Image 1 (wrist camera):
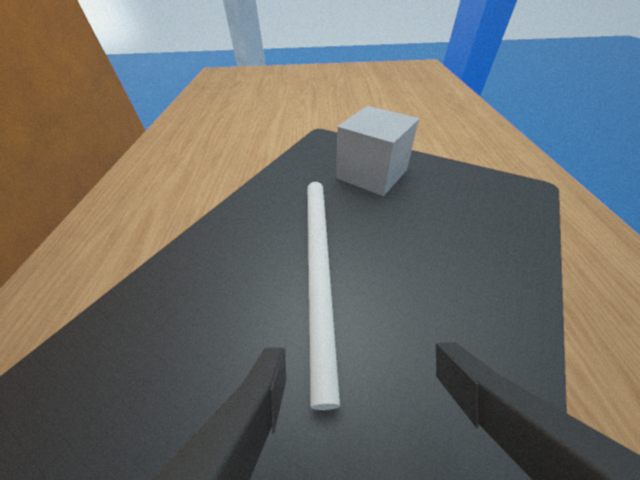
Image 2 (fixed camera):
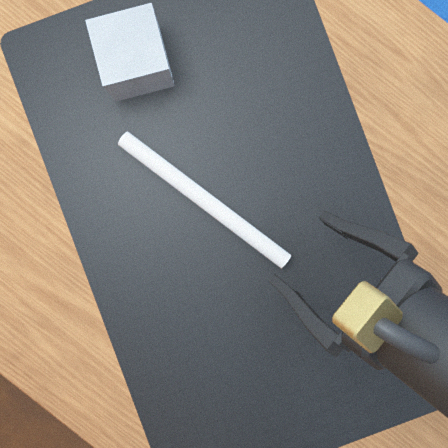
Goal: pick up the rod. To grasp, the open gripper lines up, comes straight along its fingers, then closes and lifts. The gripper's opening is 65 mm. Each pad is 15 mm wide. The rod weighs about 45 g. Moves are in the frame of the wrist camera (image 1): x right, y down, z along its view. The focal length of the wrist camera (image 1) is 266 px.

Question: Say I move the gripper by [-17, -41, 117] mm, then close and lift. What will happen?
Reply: It's held firmly, and lifts cleanly.
